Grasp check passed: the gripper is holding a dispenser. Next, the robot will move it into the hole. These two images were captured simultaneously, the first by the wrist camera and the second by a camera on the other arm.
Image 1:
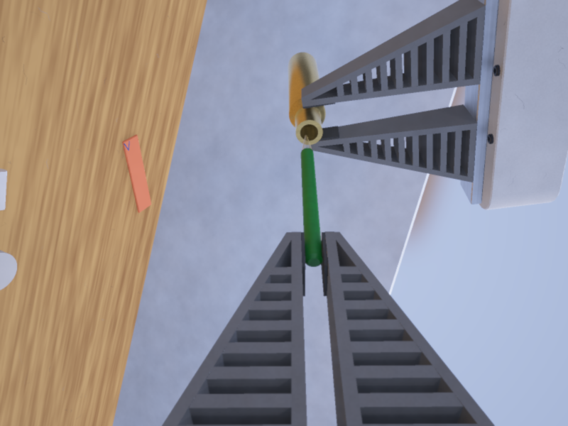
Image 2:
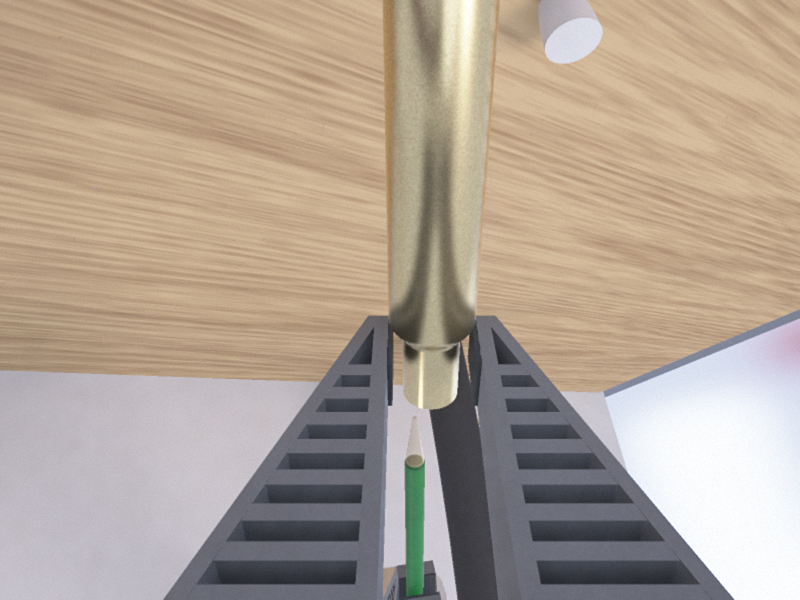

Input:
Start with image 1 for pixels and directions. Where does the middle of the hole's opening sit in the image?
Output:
(309, 132)

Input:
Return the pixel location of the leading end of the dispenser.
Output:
(306, 136)

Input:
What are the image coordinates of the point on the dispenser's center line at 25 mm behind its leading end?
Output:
(307, 162)

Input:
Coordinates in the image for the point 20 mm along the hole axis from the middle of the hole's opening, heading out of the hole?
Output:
(311, 151)

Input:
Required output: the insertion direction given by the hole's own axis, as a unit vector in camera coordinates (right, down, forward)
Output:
[-0.01, -0.57, 0.82]

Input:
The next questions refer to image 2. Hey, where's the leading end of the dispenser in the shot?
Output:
(414, 417)

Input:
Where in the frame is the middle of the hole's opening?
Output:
(429, 390)

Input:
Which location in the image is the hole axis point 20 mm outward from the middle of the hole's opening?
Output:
(428, 446)

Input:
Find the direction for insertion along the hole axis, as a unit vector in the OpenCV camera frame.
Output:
[0.00, -0.82, -0.57]

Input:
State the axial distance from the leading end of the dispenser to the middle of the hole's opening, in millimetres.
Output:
10.8 mm

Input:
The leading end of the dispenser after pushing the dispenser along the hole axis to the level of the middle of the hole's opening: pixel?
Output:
(415, 386)

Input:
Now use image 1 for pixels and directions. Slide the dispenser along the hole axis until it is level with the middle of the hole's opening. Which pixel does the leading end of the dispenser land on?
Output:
(305, 126)

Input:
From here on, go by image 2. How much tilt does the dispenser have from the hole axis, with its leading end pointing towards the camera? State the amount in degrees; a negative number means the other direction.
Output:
1

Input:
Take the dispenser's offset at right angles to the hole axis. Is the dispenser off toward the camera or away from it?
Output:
away

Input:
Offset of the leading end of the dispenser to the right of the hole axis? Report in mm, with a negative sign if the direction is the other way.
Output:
-3.7

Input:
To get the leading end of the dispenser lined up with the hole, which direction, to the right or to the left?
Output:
Right

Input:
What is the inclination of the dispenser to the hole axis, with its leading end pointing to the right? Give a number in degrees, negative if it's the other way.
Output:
0

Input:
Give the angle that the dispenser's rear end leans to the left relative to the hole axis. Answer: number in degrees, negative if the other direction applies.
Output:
0
